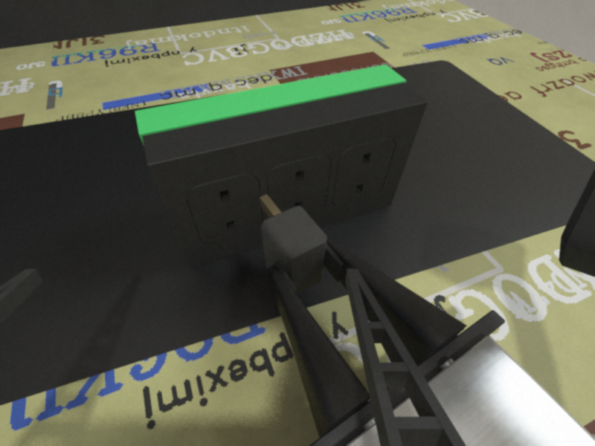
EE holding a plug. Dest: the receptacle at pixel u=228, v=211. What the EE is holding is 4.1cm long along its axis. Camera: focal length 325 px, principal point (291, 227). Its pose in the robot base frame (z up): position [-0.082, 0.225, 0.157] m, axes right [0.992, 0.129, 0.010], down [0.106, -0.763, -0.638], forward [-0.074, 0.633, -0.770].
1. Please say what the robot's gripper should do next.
Swing the plug's tail end 9° left, pivoting on its leading end. Move the plug 16.5 mm left and 9.7 mm closer to the camera. Then guide it straight in.
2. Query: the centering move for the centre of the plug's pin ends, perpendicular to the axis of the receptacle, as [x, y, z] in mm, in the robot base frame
[-15.6, -8.8, 6.7]
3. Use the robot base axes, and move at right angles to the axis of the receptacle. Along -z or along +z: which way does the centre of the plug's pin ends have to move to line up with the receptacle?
+z
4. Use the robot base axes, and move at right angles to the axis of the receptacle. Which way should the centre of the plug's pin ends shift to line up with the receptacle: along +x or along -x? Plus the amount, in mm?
-x, 15.6 mm
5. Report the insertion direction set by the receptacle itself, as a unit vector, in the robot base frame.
[-0.49, 0.87, 0.00]
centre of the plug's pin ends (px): (264, 214)
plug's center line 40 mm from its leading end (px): (306, 270)
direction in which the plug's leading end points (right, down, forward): [-0.52, -0.66, 0.55]
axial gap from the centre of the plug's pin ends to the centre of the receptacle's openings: 2.5 mm
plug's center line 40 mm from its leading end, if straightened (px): (293, 276)
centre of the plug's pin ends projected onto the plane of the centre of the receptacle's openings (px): (263, 211)
